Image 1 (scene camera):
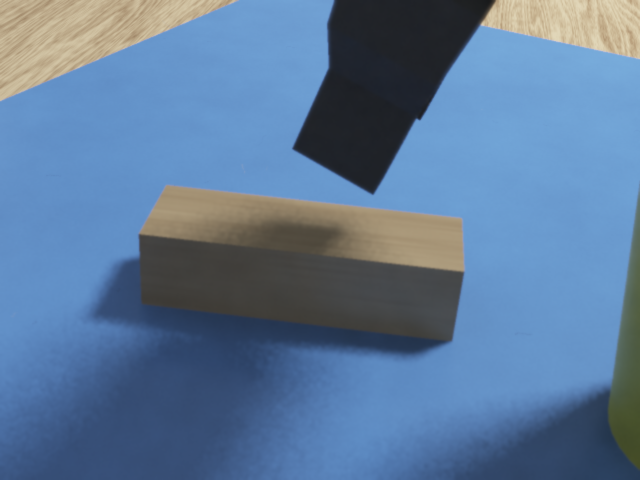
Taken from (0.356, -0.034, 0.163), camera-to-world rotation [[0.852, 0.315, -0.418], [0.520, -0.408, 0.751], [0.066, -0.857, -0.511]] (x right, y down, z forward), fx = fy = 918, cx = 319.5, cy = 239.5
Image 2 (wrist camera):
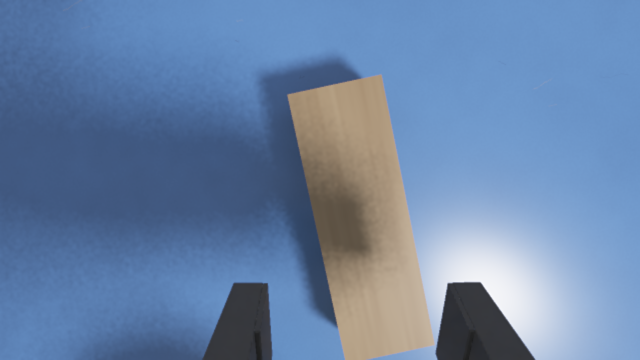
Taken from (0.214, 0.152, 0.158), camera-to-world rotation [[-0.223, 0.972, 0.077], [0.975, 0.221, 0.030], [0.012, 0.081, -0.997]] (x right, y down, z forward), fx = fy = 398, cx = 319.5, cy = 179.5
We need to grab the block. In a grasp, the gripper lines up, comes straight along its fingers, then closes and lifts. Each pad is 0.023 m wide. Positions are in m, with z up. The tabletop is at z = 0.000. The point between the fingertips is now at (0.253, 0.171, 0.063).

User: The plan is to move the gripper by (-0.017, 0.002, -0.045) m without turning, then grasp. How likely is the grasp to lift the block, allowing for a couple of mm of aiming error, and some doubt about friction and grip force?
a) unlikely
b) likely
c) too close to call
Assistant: c

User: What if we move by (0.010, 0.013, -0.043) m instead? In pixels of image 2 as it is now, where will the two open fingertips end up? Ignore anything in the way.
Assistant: (314, 303) and (432, 302)
